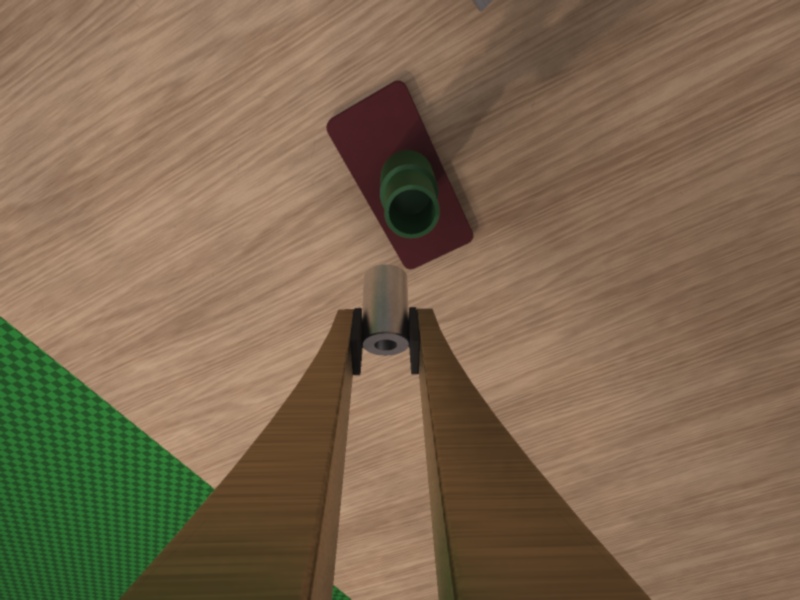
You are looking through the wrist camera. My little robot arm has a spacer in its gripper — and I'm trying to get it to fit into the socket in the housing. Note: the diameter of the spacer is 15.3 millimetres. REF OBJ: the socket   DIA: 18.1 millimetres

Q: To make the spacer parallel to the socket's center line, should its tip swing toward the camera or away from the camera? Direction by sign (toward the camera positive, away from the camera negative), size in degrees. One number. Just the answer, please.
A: -24

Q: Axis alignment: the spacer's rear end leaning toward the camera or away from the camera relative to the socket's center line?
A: away

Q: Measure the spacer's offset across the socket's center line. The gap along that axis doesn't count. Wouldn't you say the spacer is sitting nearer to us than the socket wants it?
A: No

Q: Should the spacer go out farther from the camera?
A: No

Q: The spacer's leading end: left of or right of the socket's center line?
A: left

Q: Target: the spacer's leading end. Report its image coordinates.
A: (385, 278)

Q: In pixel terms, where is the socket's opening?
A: (412, 212)

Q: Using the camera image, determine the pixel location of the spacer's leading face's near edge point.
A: (383, 264)

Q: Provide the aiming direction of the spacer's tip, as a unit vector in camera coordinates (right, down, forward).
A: [-0.02, -0.82, 0.57]

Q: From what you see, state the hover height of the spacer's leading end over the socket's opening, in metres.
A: 0.0275 m

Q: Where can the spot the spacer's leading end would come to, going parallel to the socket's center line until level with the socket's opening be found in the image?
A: (385, 245)

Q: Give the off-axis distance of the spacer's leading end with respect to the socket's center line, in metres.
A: 0.0174 m
